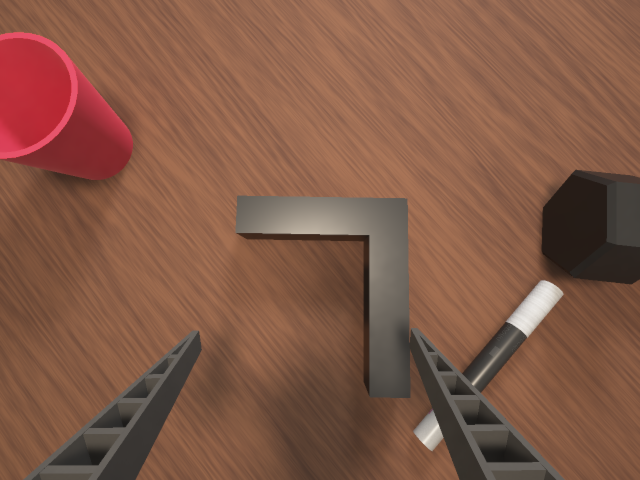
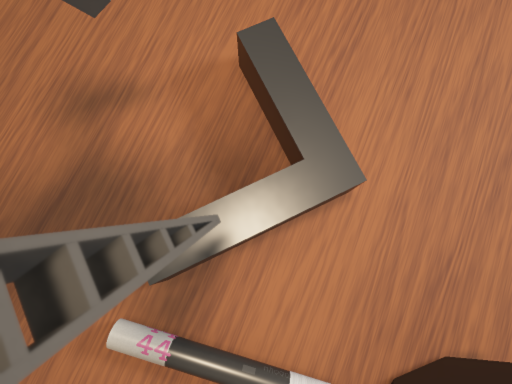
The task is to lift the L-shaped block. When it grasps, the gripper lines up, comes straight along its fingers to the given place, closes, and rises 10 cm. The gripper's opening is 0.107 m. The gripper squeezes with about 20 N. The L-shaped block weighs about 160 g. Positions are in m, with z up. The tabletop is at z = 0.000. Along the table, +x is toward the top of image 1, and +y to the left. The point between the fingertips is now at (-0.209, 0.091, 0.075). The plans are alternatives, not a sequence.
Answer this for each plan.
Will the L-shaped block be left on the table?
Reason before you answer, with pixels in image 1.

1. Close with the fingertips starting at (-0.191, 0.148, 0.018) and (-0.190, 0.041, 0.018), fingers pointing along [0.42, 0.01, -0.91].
Open fingertips: (228, 298) and (383, 296)
Their height above the table: 0.018 m
Way in: a finger hits the L-shaped block at (388, 318).
Answer: Yes

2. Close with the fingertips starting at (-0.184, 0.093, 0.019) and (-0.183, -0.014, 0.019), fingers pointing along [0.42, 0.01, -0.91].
Open fingertips: (307, 288) and (463, 286)
Their height above the table: 0.019 m
Way in: clear.
The fingers overlap it by 0.019 m from their tips.
Width at the pads: 0.025 m
Once gripped, the pads press on it head-on.
Weight: about 160 g
Center of mass: (350, 262)
The pads can hold that.
Answer: No

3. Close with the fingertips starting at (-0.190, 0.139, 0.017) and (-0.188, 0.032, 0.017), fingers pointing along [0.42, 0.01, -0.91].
Open fingertips: (241, 295) and (395, 293)
Their height above the table: 0.017 m
Way in: a finger hits the L-shaped block at (402, 316).
Answer: Yes

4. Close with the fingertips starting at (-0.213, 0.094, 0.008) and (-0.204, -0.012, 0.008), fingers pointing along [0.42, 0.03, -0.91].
Open fingertips: (306, 327) and (456, 315)
Their height above the table: 0.008 m
Way in: clear.
The fingers overlap it by 0.030 m from their tips.
Width at the pads: 0.027 m
Once gripped, the pads press on it head-on.
Weight: about 160 g
Center of mass: (350, 262)
The pads can hold that.
Answer: No

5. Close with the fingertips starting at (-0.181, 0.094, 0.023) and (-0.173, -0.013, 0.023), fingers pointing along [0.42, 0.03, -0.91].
Open fingertips: (306, 282) and (463, 271)
Their height above the table: 0.023 m
Way in: clear.
The fingers overlap it by 0.014 m from their tips.
Width at the pads: 0.026 m
Once gripped, the pads press on it about 5° from head-on.
Weight: about 160 g
Center of mass: (350, 262)
The pads can hold that.
Answer: No
